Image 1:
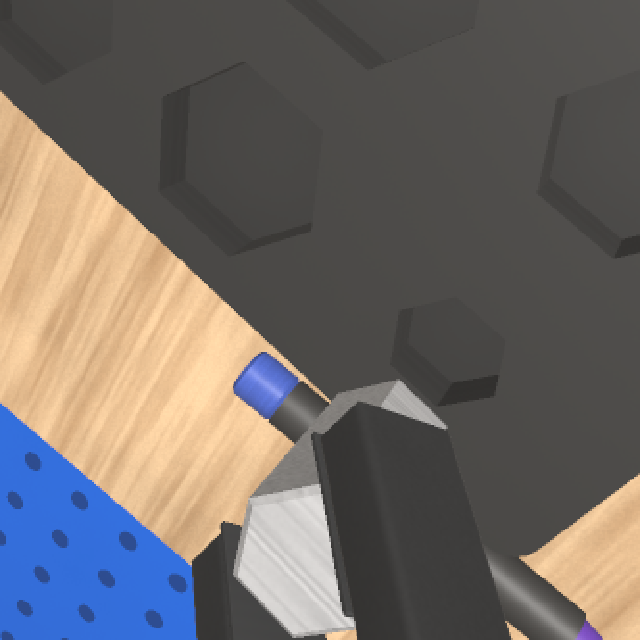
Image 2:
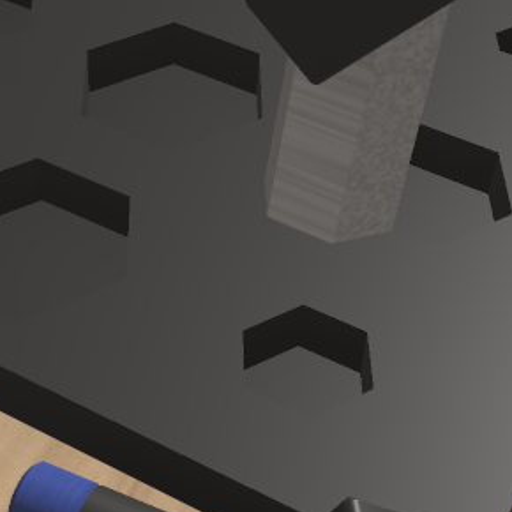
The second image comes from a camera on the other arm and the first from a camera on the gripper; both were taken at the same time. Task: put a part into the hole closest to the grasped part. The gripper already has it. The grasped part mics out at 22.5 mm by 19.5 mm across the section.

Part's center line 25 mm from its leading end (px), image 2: [357, 65]
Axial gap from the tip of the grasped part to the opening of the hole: 37.2 mm

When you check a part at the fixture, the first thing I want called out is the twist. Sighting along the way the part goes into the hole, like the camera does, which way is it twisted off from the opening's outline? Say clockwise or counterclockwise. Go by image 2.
clockwise

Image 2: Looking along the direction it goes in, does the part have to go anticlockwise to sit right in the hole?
Yes
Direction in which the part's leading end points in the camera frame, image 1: [0.33, -0.15, 0.93]
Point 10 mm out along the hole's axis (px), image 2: [311, 322]
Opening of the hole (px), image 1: [446, 353]

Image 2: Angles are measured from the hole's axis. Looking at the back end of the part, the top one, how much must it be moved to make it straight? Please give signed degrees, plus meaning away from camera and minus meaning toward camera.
-12.7°

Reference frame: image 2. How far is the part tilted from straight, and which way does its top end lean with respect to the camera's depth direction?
12.7 degrees, top end away from the camera
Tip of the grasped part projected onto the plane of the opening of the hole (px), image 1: [446, 353]
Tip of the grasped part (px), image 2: [326, 208]

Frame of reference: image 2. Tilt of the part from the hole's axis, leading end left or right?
Left
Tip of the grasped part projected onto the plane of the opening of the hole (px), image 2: [307, 359]
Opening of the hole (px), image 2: [307, 359]
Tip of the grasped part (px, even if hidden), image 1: [385, 437]
